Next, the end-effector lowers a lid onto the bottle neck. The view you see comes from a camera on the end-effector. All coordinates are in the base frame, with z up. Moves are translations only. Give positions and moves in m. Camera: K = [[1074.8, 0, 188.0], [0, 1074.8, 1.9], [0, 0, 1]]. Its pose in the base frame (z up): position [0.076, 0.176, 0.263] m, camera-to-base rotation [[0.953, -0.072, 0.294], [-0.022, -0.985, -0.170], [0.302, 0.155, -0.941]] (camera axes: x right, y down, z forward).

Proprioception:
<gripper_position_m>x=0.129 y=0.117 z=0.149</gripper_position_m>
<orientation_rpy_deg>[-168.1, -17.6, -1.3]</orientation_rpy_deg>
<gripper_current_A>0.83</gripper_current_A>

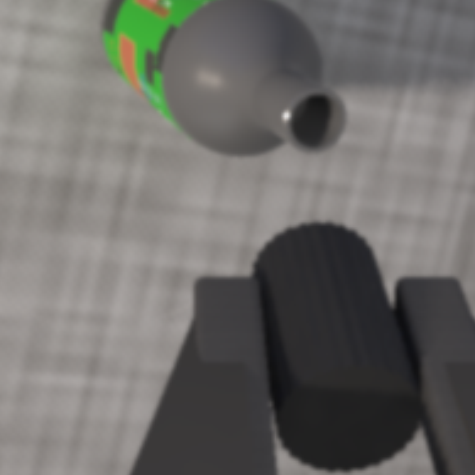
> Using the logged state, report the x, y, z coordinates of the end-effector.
x=0.129 y=0.117 z=0.149

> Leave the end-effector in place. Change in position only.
x=0.000 y=0.000 z=0.000
